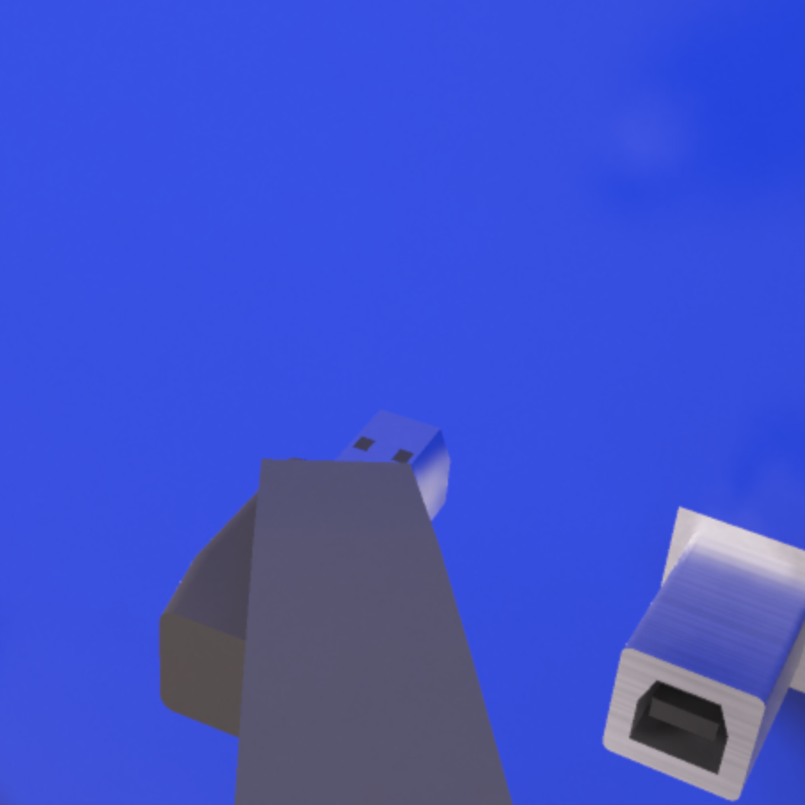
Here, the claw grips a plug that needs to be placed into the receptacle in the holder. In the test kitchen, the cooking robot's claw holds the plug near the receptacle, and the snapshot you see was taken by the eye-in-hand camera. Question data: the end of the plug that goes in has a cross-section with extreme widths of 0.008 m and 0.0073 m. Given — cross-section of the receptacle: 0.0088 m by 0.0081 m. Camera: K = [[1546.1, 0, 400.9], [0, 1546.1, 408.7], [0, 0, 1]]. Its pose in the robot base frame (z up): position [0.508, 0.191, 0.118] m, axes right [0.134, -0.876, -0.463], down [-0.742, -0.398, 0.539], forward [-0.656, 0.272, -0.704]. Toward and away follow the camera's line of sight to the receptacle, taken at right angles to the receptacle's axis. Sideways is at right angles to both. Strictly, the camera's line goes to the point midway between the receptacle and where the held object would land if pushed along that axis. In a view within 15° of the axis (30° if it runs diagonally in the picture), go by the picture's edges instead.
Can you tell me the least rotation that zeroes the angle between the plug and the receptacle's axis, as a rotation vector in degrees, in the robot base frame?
[-3, 0, 0]
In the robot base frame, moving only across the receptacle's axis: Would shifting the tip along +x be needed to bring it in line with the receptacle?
no
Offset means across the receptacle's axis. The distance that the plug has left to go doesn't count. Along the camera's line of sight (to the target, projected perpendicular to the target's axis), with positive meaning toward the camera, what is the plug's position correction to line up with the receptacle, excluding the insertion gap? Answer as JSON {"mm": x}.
{"mm": -13.5}
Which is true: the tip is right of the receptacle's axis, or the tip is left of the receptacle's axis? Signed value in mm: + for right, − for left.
-33.5
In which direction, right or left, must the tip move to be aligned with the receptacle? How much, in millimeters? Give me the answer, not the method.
33.5 mm right
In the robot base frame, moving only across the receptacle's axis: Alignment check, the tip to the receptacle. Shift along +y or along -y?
-y
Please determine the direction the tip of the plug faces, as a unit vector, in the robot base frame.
[-0.11, 0.04, -0.99]
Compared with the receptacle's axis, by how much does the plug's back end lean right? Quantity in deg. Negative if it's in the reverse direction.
3
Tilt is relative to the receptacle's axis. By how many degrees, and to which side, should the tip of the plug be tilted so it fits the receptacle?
3° to the right
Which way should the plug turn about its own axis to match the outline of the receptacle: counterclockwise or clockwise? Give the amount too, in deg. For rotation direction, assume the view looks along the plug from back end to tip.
0°
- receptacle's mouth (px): (680, 724)
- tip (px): (408, 452)
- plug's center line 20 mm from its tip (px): (300, 582)
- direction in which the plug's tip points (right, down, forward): [0.41, -0.47, 0.78]
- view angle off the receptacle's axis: 43°
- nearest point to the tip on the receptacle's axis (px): (655, 773)
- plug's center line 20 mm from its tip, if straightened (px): (289, 575)
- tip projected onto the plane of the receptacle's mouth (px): (443, 415)
